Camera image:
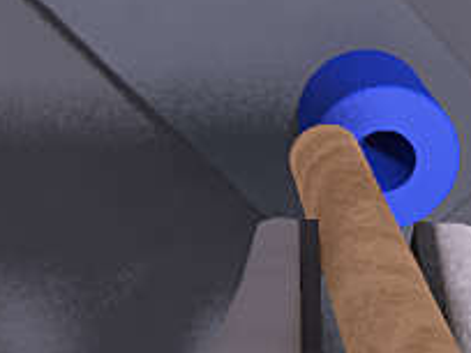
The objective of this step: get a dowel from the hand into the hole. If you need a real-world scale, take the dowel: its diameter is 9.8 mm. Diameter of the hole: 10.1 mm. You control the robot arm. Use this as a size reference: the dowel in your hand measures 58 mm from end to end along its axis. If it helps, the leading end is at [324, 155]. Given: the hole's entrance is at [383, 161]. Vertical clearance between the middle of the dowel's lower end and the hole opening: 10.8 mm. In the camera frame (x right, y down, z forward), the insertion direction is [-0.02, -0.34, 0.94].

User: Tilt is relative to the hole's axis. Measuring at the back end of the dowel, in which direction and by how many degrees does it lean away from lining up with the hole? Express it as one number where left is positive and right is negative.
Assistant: -3°

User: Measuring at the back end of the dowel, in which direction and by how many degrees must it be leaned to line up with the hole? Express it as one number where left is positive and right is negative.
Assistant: +3°

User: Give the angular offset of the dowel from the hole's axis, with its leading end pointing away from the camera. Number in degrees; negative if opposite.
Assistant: -6

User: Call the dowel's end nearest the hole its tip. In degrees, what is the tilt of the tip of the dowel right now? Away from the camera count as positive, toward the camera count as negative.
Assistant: -6°

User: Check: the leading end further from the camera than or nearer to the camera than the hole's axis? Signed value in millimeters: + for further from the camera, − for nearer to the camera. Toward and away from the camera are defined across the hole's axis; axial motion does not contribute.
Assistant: -8

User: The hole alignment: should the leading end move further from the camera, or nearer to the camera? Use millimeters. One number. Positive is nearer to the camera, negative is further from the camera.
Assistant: -8

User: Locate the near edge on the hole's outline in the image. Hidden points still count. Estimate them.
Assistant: [373, 131]

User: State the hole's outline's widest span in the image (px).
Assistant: 67

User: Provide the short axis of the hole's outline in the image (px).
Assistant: 61

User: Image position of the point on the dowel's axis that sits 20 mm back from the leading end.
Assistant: [350, 223]

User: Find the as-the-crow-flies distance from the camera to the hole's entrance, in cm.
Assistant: 13.7 cm

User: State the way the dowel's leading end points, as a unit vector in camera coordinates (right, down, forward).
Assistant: [-0.10, -0.42, 0.90]

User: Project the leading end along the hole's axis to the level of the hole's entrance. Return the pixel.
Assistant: [318, 131]

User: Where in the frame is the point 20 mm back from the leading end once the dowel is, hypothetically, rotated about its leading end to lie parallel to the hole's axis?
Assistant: [337, 210]

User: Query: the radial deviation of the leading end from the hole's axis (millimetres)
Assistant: 11
